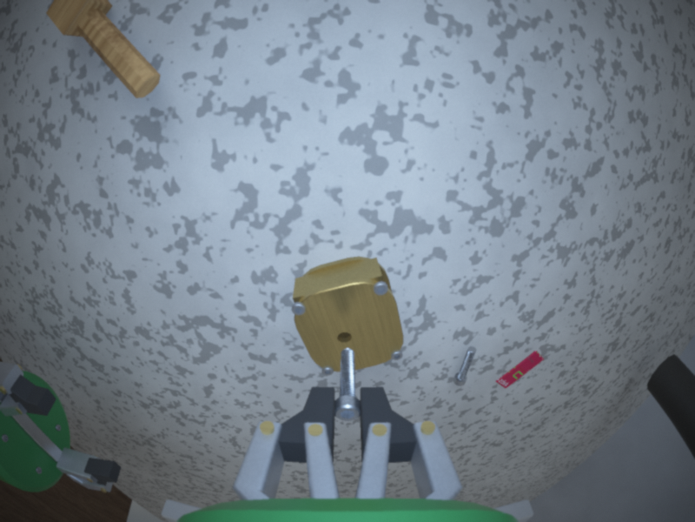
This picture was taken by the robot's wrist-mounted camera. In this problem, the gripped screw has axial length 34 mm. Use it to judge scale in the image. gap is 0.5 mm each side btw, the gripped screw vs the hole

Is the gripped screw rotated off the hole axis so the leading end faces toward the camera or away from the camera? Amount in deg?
away, 6 deg
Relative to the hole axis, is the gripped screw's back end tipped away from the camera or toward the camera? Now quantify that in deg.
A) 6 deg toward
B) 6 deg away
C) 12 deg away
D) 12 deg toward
A
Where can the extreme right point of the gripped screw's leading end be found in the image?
[354, 352]
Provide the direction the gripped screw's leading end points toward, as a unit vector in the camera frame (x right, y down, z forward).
[0.00, -0.41, 0.91]
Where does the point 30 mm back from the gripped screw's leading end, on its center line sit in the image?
[347, 406]
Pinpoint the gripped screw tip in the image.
[347, 353]
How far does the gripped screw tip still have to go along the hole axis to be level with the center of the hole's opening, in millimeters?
16 mm
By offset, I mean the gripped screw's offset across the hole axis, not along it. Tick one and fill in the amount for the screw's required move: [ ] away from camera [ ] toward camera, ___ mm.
Away from camera, 5 mm
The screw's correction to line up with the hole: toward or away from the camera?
Away
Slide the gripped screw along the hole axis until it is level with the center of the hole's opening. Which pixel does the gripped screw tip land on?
[345, 329]
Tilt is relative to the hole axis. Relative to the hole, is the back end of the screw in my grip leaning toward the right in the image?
No
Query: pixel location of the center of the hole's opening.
[344, 337]
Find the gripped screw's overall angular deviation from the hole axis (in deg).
7 deg
